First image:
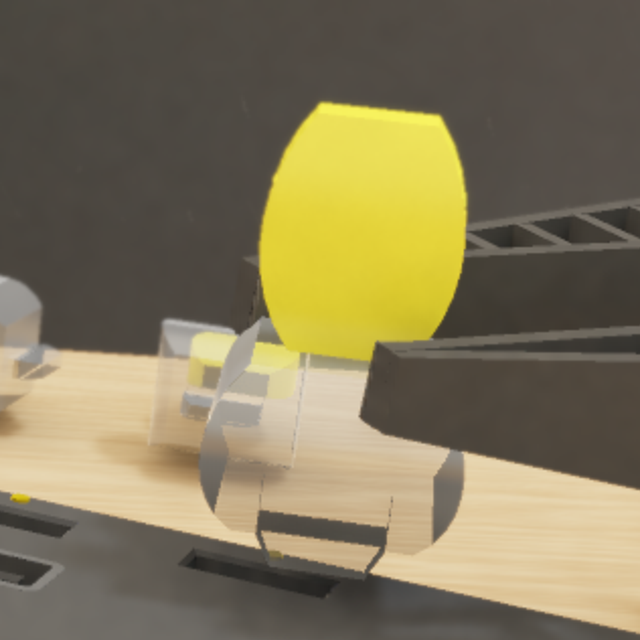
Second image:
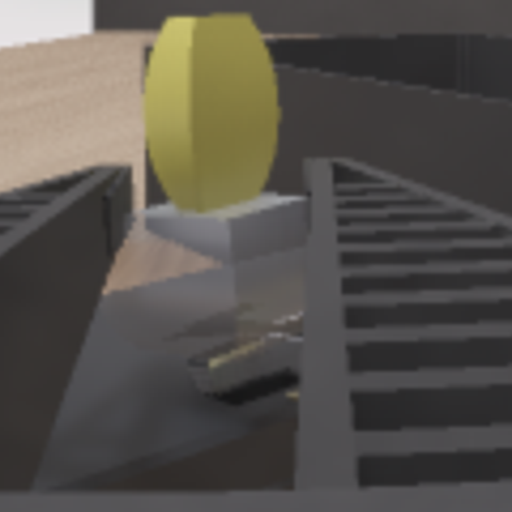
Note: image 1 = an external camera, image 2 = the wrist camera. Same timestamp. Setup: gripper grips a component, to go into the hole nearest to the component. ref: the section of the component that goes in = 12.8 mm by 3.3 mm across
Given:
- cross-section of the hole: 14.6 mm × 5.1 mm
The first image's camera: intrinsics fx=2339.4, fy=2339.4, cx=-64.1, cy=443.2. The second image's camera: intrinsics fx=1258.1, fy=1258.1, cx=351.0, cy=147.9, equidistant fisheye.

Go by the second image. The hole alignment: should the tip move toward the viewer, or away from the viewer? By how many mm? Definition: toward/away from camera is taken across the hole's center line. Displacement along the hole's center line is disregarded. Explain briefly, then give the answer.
The second image: tip at (230,383), hole at (262,386)
The first image: tip at (316,568), hole at (258,573)
Let g be the gap along the axis, d the offset away from the second image's camera, and s the offset to the right in the second image
s ≈ -4.2 mm
In the second image it looks 0.4 mm out along the axis: 0.94 g + 0.34 d = 0.4
In the first image it looks 5.7 mm across the axis (right is positive): -0.83 d - 0.55 s = 5.7
Solving: g = 1.9 mm, d = -4.1 mm
=> away, 4.1 mm
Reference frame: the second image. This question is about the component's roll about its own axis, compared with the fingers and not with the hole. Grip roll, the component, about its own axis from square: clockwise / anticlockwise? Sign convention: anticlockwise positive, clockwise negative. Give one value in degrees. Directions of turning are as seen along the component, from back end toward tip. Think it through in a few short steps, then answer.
Across its tip, its midline runs from (222,382) to (238,384)
Square in the fingers, that would run from (221,383) to (240,382)
So it's rolled about 31° clockwise
=> -31
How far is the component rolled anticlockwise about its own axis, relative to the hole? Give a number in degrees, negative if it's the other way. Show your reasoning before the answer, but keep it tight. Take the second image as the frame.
Across its tip, its midline runs from (222,382) to (238,384)
Matched to the hole, that would run from (224,381) to (237,384)
So it's rolled about 12° anticlockwise
=> 12
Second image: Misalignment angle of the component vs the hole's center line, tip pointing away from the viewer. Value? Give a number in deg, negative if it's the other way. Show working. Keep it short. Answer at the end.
If it were straight, the component would be seen about 70° from end-on
It's seen about 73° from end-on
Its back end leans 73 - 70 = 3° away from the viewer, so its tip points toward the viewer
=> -3
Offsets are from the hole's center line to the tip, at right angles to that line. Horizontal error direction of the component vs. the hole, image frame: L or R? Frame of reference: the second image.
L
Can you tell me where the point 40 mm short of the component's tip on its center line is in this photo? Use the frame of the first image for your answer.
(370,183)
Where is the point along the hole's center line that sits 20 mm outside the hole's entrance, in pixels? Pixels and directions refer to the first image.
(285,385)
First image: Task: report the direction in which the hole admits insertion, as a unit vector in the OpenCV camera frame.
[-0.09, 0.95, 0.30]
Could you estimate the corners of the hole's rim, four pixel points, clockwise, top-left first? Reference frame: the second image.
(208,394), (287,368), (314,377), (235,404)
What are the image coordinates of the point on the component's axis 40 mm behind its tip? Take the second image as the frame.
(211,69)
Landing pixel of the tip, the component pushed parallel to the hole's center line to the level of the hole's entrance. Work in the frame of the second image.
(230,396)
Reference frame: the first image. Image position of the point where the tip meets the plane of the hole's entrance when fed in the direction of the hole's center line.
(313,585)
